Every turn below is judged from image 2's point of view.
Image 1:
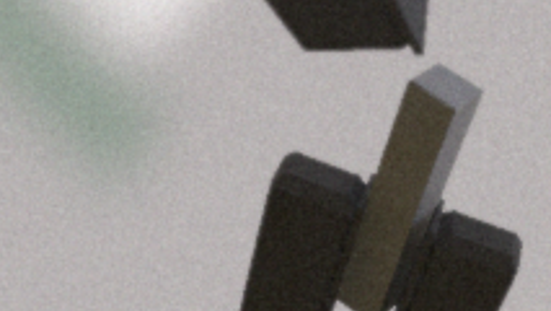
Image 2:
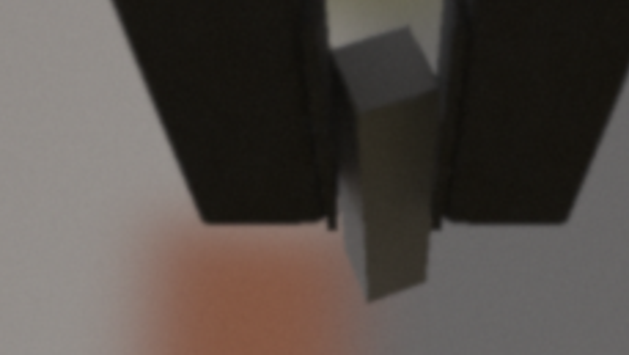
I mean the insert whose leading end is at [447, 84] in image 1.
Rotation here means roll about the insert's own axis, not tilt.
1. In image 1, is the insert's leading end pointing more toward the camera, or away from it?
toward

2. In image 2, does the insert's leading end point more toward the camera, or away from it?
away

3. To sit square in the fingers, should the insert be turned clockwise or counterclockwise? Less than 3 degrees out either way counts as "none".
clockwise
